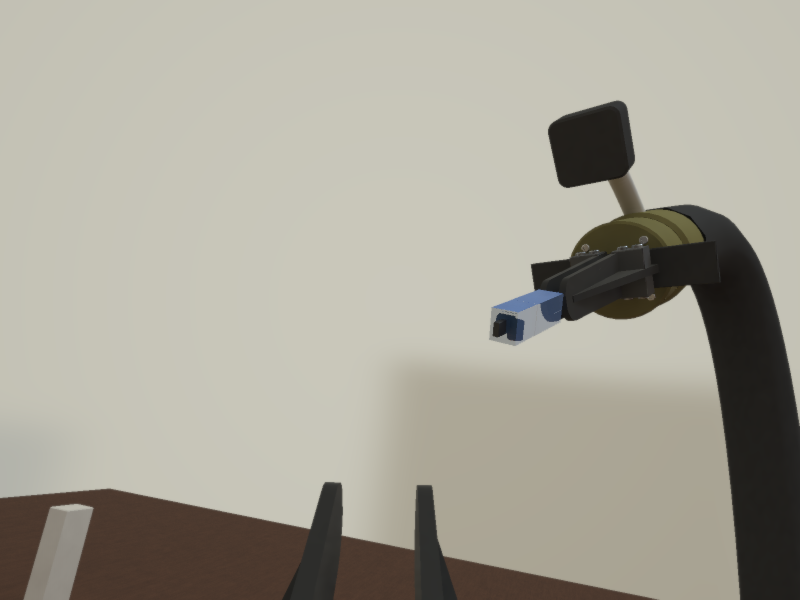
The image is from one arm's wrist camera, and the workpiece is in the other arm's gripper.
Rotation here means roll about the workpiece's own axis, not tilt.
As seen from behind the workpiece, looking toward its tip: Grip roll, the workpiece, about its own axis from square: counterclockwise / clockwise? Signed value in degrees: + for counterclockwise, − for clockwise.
+14
